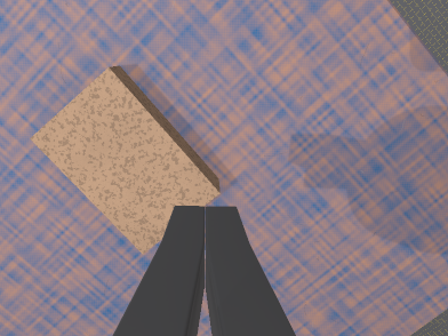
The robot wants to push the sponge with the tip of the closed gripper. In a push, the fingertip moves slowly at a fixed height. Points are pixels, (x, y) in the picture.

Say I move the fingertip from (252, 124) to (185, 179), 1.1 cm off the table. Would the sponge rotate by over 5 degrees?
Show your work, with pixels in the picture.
In the picture, it goes mostly left.
The center of mass is at (131, 160).
The push's line passes below the center of mass.
Pushing left, below the center of mass, turns it clockwise.
Answer: Yes
